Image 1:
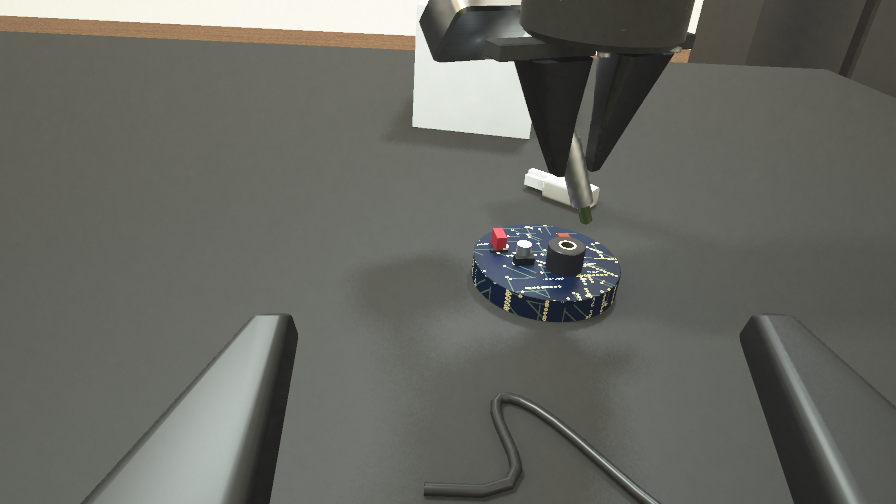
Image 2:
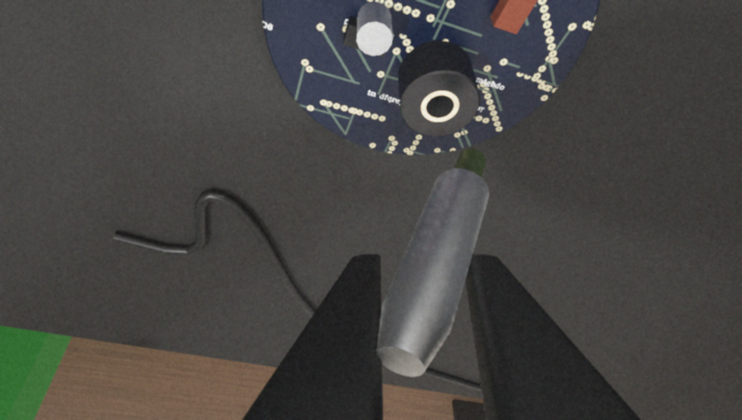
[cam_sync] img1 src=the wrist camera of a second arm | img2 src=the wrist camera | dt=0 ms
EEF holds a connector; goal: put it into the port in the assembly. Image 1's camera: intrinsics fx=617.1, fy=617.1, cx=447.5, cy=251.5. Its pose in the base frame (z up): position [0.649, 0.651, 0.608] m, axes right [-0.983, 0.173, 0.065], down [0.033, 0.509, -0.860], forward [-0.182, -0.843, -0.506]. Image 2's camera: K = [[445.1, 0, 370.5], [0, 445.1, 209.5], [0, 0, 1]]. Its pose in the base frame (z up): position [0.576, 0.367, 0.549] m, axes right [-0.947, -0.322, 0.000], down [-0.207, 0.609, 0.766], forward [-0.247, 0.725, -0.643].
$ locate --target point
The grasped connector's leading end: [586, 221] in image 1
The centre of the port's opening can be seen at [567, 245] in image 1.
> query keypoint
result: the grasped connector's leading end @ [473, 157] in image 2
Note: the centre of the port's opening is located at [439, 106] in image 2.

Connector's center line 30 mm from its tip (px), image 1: [573, 164]
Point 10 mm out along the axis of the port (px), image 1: [571, 226]
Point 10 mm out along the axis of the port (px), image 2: [444, 137]
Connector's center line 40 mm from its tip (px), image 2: [416, 315]
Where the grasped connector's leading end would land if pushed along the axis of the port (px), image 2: [464, 118]
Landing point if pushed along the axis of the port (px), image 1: [581, 245]

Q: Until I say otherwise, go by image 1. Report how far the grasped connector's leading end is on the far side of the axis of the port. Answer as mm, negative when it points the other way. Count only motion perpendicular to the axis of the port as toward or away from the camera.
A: 2

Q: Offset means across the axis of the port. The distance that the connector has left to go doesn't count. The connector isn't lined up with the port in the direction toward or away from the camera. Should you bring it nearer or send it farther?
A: Nearer

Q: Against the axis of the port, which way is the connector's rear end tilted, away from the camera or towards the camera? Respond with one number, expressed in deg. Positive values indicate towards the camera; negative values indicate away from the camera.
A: 10

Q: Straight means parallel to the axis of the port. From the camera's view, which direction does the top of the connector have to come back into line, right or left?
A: Right

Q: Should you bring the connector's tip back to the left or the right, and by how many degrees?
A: The left, 19°

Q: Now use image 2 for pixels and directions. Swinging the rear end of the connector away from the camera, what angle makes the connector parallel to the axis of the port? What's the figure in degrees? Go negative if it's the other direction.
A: 13
